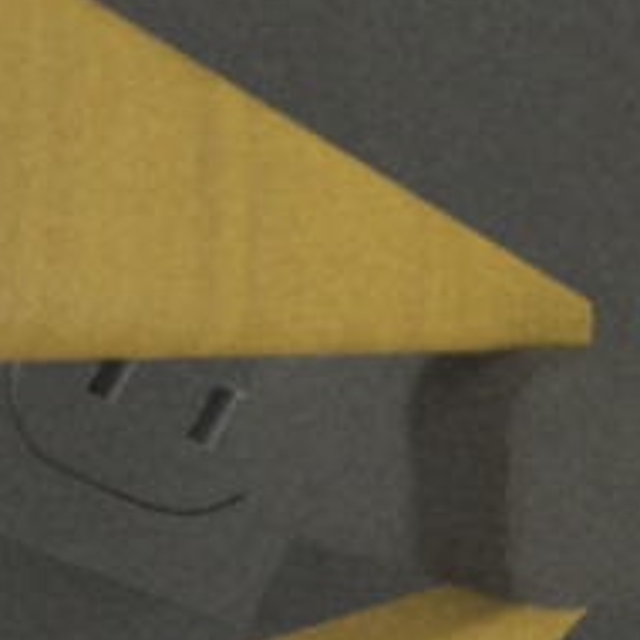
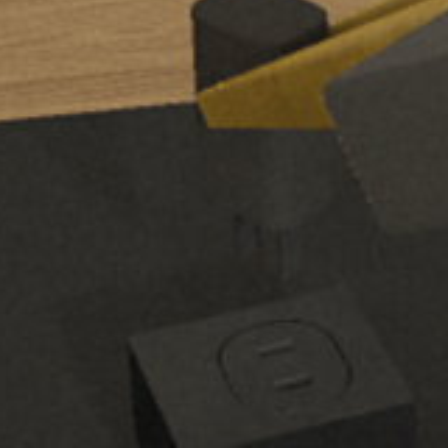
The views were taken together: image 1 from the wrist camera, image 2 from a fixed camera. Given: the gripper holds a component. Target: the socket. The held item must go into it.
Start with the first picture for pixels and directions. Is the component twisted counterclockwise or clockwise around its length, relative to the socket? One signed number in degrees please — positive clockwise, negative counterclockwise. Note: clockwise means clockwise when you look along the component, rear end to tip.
-28.4

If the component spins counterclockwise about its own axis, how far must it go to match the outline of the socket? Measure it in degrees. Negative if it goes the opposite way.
-28.4

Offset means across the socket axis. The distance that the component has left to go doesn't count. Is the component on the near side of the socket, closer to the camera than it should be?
No

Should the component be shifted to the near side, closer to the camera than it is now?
Yes

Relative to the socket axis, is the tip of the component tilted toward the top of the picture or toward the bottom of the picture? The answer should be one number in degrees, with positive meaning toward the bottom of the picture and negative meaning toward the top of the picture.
-0.7

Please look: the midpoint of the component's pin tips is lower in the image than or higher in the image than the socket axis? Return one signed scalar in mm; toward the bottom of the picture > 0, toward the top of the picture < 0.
2

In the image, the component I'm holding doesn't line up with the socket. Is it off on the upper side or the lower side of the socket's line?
lower
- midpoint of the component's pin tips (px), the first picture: [298, 422]
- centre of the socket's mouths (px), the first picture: [165, 391]
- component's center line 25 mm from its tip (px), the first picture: [413, 440]
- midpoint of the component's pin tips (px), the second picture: [269, 263]
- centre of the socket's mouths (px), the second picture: [284, 365]
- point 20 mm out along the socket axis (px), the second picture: [279, 289]
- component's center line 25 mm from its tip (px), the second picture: [265, 164]
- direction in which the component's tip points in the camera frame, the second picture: [0.01, 0.90, 0.43]
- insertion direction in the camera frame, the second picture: [0.02, 0.90, 0.43]
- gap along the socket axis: 23 mm
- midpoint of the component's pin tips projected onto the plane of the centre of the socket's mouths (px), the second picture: [274, 350]
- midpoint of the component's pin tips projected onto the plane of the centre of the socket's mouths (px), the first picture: [210, 411]

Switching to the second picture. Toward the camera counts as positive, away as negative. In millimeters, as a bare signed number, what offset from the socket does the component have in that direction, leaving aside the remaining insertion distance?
-6

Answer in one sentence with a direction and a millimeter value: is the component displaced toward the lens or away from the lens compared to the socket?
It is displaced 6 mm away from the lens.
